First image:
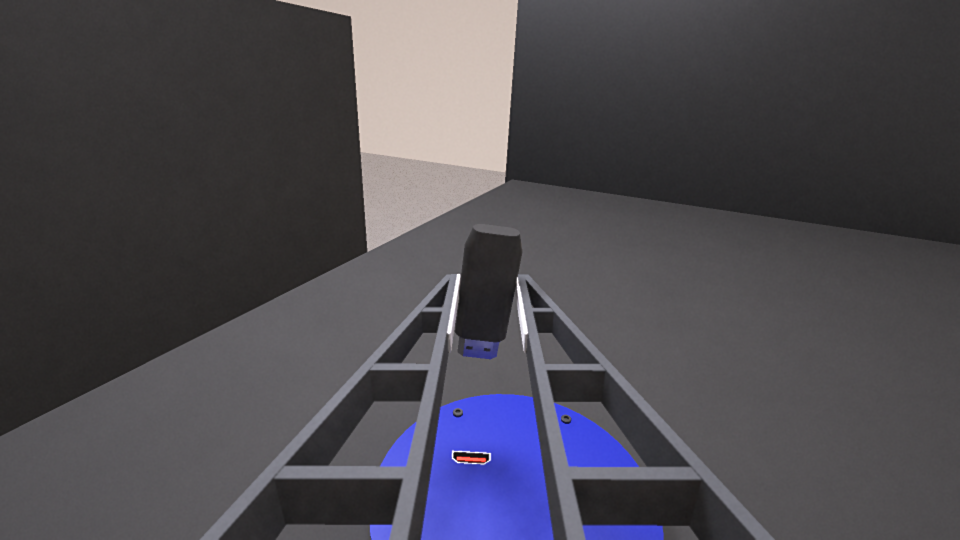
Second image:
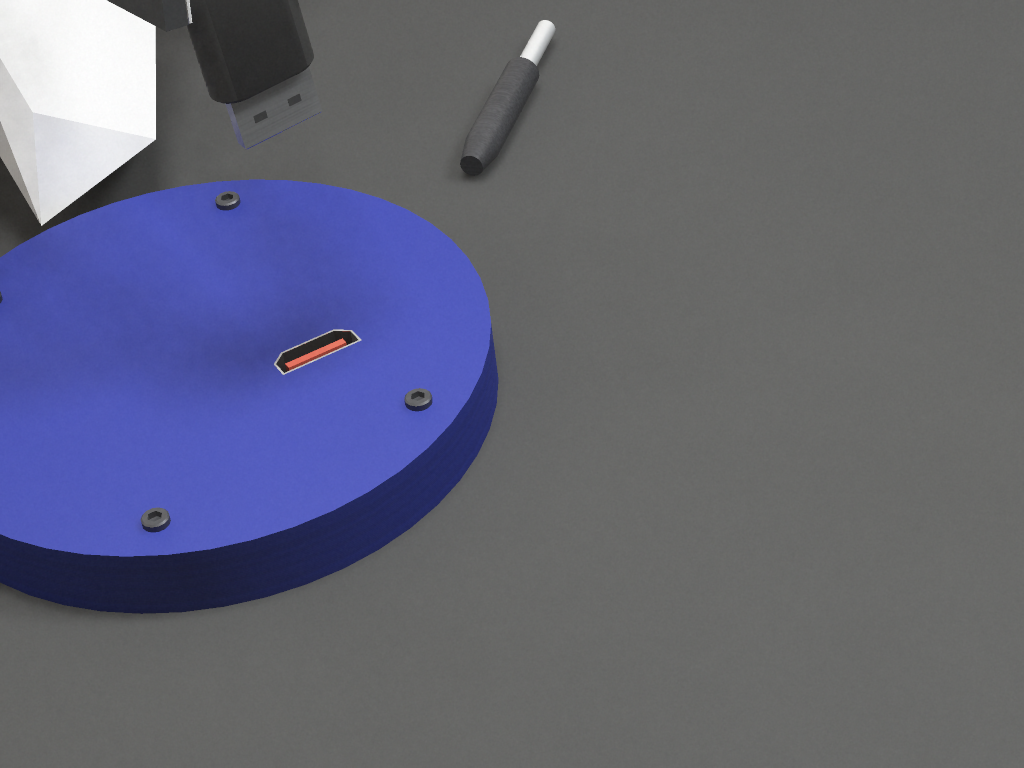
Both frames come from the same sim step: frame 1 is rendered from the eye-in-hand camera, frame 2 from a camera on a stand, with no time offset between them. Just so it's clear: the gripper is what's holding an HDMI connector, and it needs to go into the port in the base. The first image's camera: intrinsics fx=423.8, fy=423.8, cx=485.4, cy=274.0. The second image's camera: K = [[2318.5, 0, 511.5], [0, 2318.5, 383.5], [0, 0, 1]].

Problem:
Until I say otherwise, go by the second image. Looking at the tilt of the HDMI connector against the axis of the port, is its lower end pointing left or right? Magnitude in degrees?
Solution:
6° right

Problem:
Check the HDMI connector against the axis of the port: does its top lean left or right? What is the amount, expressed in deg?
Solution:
6° left

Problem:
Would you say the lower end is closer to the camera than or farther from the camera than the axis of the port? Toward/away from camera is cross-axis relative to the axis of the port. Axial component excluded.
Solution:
closer

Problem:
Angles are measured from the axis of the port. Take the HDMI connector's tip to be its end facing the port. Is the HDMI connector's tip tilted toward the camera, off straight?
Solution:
Yes.

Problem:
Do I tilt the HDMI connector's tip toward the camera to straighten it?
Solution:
No.
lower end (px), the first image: [476, 354]
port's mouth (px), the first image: [471, 457]
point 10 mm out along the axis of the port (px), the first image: [472, 438]
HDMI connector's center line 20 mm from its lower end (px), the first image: [484, 307]
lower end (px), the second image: [278, 126]
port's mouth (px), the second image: [315, 349]
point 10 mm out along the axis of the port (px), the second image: [306, 303]
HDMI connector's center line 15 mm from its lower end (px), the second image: [252, 44]
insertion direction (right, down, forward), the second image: [0.10, 0.77, 0.63]
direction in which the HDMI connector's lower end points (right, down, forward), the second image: [0.21, 0.77, 0.60]
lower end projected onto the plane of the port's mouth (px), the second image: [322, 358]
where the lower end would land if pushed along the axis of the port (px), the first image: [471, 451]

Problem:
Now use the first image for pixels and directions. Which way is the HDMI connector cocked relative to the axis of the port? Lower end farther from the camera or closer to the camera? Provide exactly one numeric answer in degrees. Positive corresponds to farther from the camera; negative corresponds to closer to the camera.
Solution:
4

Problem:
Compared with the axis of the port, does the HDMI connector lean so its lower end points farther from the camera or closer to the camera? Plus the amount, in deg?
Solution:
4° farther
